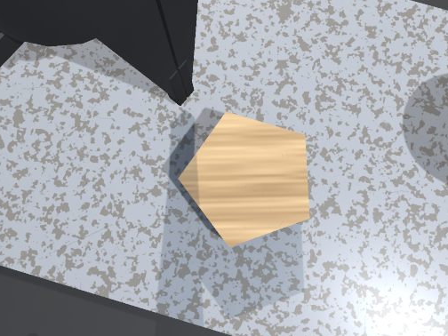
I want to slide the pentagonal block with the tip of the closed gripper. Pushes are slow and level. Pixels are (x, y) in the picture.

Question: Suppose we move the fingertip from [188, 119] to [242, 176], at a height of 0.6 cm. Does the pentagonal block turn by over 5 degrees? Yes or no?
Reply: No
